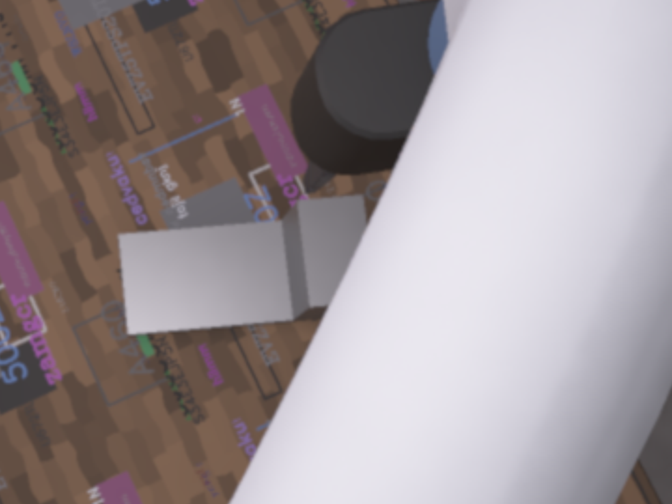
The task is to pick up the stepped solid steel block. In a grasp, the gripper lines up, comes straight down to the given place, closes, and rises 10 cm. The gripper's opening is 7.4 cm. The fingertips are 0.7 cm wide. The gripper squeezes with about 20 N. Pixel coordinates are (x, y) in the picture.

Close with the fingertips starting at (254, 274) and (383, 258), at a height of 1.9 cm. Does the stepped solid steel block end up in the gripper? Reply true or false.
true
